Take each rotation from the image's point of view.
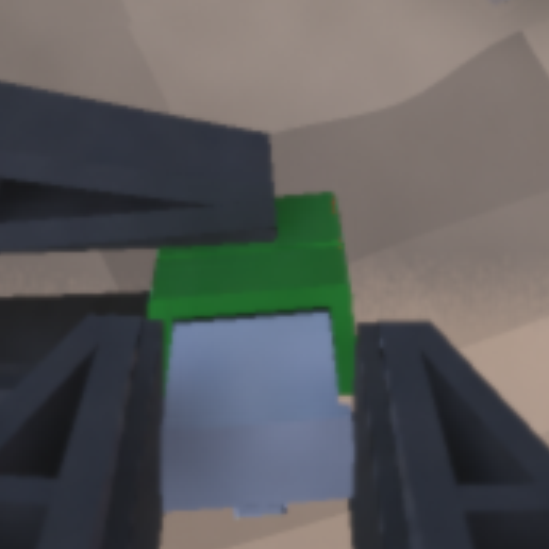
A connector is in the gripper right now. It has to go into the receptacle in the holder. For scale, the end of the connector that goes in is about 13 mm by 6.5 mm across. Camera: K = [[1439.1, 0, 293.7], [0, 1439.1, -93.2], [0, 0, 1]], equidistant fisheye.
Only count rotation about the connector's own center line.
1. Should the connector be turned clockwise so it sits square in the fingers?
yes
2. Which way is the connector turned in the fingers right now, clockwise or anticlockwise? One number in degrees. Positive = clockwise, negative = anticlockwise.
-6
